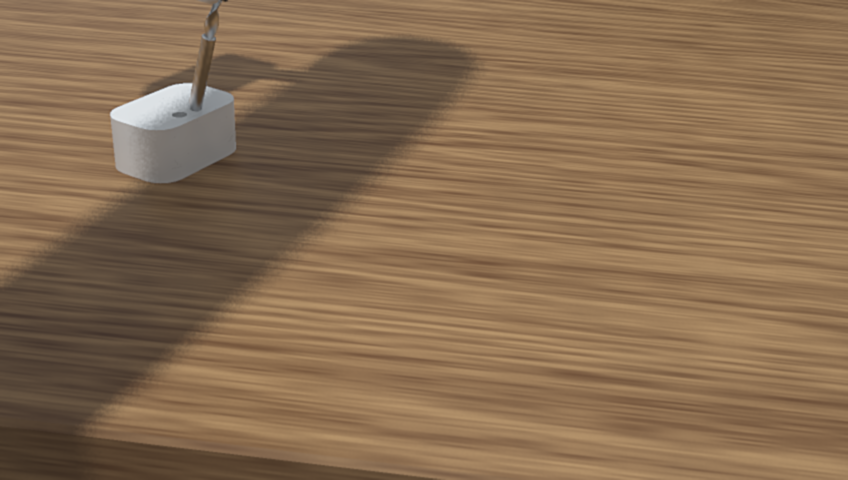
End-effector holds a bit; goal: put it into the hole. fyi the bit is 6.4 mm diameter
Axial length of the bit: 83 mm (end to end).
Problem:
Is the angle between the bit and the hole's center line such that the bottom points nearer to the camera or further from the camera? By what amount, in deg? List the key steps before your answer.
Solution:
If it were straight, the bit would be seen about 68° from end-on
It's seen about 61° from end-on
Its top leans 68 - 61 = 7° nearer to the camera, so its bottom points further from the camera
So: Further, 7°

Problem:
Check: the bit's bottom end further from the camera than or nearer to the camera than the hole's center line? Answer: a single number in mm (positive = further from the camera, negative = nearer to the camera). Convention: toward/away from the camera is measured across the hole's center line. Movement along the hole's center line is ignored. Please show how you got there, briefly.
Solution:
Bottom at x=194, y=108, hole at x=179, y=114
Gap along the axis ≈ 0.8 mm
Pushed straight in, it lands at x=194, y=110
Its miss has a component of 3.9 px further from the camera
Scale that way ≈ 0.82 px/mm
Offset = 3.9 / 0.82 = 4.8 mm
So: +4.8

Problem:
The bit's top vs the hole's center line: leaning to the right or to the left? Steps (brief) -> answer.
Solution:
Bottom at x=194, y=108
50 mm back along its center line: x=214, y=9
If it were straight, that would be at x=187, y=1
The difference has a component of 25.8 px to the right
At about 2.34 px/mm, that's 25.8 / 2.34 = 11.0 mm
Its top leans asin(11.0 / 50) = 13° that way, so its bottom points to the left
So: Right

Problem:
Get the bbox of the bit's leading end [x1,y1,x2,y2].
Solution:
[189, 105, 200, 111]

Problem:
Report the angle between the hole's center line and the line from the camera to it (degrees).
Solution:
68°

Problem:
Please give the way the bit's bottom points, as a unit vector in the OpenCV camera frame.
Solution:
[-0.29, 0.79, 0.54]
